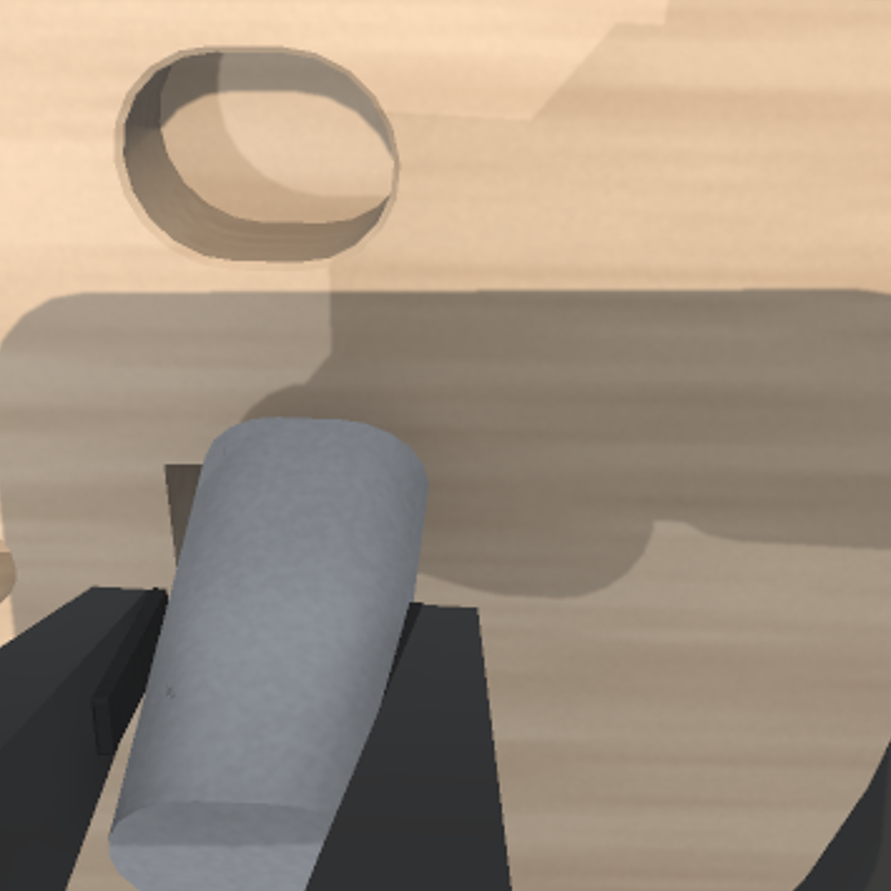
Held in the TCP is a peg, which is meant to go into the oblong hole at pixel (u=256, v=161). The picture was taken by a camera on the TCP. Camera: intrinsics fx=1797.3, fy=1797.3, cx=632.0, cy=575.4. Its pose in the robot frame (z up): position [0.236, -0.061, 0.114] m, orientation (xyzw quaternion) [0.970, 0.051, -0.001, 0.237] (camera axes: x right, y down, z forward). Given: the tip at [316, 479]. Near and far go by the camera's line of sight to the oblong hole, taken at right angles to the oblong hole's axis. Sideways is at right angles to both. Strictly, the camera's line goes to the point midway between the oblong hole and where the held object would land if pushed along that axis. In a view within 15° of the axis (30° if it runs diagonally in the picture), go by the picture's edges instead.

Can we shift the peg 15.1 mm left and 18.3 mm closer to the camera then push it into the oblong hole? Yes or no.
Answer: No. Swing the peg's rear end 11 degrees left and 17 degrees closer to the camera, pivoting on its tip. Roll it 2 degrees counterclockwise, as seen from its rear end. Then make that move, and guide it straight in.

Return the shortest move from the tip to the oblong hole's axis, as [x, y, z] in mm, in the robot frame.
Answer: [-5.1, 23.1, 0.0]

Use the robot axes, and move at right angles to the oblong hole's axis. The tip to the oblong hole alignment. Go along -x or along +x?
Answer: -x

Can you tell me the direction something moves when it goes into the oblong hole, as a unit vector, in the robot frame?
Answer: [0.00, 0.00, -1.00]

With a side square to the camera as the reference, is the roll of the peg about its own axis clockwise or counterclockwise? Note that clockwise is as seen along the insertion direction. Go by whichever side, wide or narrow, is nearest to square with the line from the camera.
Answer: counterclockwise
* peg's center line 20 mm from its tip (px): [277, 686]
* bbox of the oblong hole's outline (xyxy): [121, 53, 391, 264]
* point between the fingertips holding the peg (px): [289, 620]
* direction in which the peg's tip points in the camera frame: [0.01, -0.74, 0.68]
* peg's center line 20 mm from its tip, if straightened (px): [261, 605]
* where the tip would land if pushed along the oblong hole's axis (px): [322, 467]
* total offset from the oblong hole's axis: 23.7 mm
